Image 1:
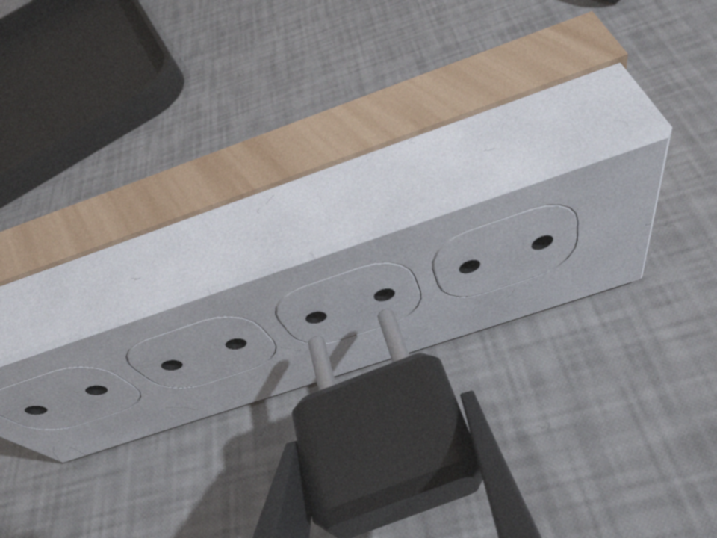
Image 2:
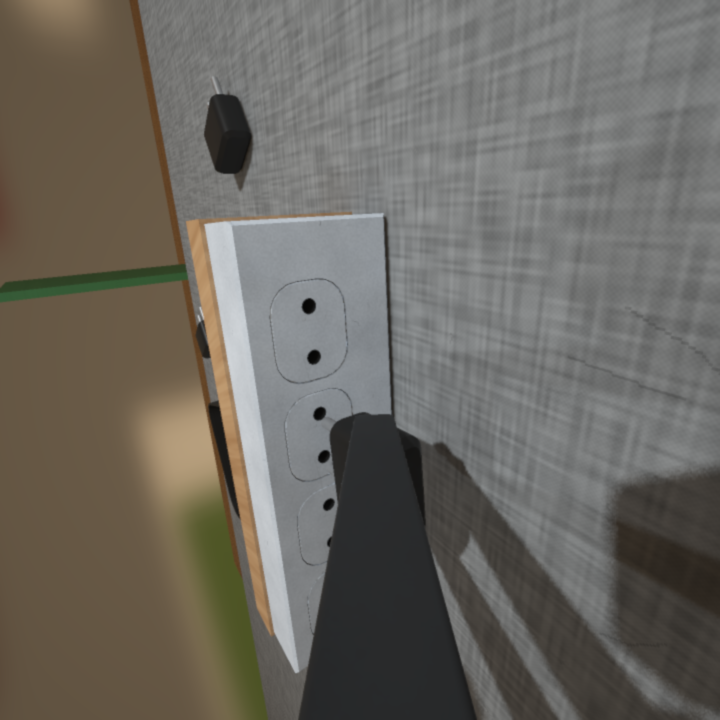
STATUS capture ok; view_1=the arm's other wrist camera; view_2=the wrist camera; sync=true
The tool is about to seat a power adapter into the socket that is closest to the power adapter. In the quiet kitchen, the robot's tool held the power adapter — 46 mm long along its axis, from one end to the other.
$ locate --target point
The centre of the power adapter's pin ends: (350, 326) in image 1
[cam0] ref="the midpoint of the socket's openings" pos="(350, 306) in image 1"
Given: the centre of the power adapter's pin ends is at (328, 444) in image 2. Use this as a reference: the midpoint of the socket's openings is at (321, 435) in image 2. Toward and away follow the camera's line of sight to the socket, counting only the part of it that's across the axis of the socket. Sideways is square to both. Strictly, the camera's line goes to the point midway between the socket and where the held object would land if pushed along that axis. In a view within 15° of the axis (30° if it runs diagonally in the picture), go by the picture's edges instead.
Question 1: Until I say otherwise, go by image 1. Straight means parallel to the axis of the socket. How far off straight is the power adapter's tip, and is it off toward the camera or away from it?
2°, away from the camera

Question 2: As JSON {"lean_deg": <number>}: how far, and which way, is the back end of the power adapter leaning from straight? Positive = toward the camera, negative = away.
{"lean_deg": 2}

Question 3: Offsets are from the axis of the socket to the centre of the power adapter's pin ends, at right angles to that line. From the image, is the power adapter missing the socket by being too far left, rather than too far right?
Yes

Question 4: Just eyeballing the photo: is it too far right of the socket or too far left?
It's too far left.

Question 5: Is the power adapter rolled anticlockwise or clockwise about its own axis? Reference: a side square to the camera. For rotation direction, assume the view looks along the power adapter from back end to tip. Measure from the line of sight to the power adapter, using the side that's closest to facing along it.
anticlockwise

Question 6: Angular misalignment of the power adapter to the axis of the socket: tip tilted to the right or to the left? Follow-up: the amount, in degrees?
left, 4°

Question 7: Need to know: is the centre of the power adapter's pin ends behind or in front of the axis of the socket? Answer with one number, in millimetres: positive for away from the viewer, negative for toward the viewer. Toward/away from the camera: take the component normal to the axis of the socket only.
-0.6
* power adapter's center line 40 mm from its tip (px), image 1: (395, 479)
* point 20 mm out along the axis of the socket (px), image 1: (365, 374)
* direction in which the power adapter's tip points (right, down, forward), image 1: [-0.25, -0.75, 0.62]
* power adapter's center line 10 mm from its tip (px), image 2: (341, 454)
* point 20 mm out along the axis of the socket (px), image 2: (349, 457)
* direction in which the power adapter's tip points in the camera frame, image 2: [-0.54, -0.17, 0.83]
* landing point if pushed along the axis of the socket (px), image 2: (320, 438)
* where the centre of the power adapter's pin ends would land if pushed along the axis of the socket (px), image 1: (345, 305)

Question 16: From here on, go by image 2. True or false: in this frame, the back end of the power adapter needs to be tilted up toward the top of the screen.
False
